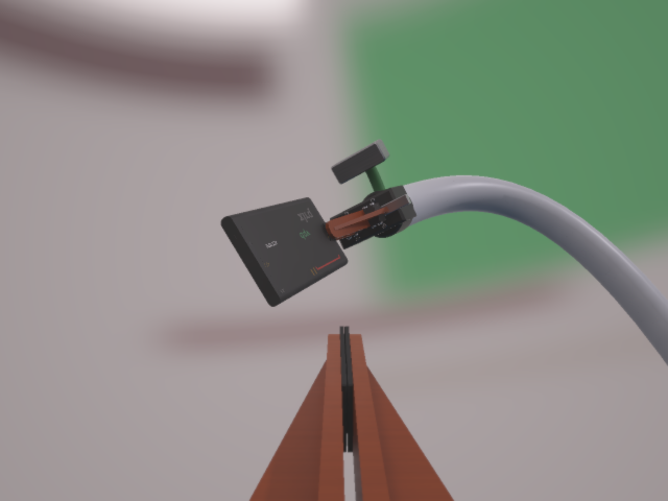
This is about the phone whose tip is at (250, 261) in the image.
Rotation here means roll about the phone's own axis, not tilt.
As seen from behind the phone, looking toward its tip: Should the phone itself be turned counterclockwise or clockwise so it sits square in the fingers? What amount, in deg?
7° counterclockwise

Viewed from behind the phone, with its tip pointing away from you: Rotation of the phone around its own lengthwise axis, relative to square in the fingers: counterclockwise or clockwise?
clockwise

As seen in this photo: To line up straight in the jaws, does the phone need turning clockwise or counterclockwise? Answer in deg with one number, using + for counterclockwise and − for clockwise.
-7

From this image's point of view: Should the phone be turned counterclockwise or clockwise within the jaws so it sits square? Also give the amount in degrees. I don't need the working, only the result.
7° clockwise
